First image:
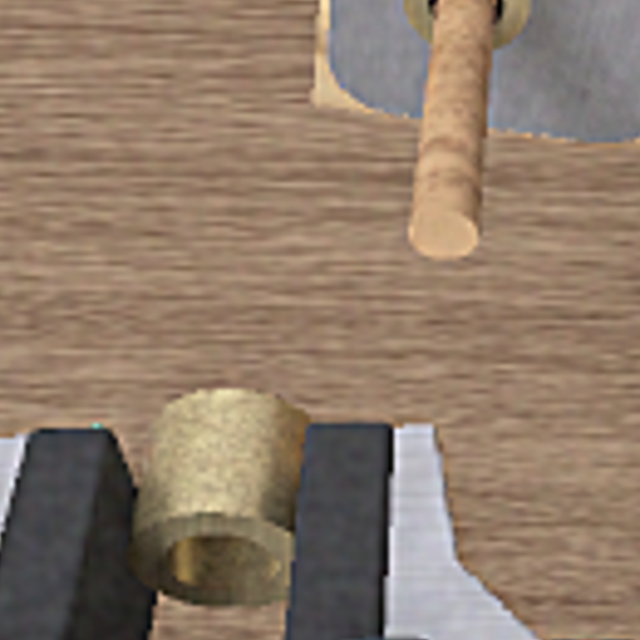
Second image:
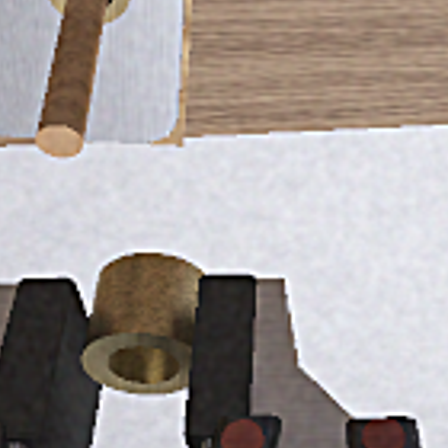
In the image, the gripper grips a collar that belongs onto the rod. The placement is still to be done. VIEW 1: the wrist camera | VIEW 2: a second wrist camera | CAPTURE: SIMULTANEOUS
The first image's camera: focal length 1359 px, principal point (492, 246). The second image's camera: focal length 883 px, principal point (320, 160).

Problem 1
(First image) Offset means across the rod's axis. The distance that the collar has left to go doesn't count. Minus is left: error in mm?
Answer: -16.6 mm
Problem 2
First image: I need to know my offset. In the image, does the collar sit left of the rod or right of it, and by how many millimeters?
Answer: Left of it, 16.6 mm
